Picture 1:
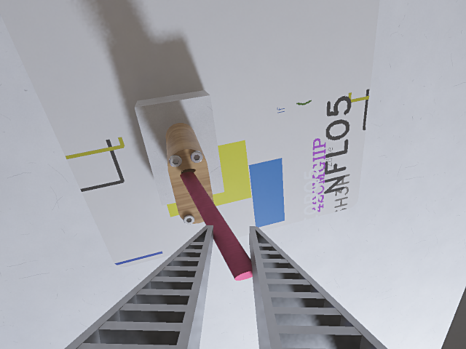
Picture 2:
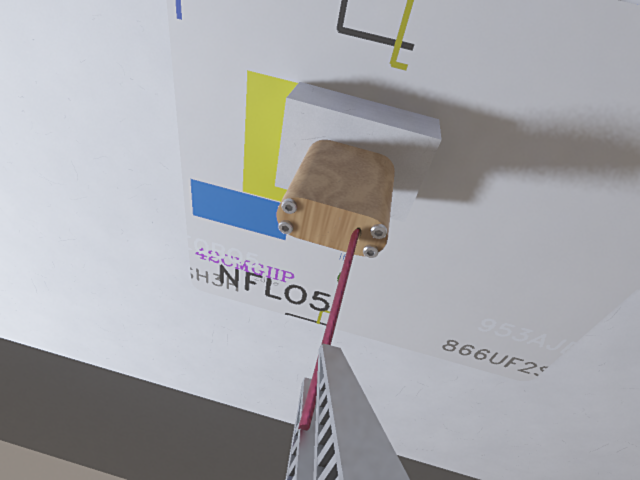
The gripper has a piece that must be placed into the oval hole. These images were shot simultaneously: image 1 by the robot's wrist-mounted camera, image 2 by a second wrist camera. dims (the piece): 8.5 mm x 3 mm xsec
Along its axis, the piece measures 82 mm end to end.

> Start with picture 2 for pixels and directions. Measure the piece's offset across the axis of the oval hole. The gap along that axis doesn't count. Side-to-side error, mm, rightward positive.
-0.8 mm
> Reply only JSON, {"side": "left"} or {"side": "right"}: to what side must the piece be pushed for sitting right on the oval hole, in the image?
{"side": "right"}
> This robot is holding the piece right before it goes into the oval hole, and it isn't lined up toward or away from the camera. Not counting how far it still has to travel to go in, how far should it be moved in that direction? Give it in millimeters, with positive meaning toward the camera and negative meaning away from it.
-1.2 mm
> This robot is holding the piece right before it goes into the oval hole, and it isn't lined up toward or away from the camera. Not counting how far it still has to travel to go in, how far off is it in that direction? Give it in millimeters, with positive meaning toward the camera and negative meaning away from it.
+1.2 mm
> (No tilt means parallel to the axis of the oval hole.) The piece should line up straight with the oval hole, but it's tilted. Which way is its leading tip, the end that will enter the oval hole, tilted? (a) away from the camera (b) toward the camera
b
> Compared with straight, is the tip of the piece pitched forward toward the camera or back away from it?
The tip is pitched forward toward the camera.
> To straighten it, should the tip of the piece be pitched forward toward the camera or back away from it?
The tip should be pitched back away from the camera.
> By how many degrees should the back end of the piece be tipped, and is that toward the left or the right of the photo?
2.1°, toward the right.
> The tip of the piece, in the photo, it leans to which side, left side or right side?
right
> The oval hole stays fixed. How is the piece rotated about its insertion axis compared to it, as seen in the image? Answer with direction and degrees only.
clockwise 7.2 degrees
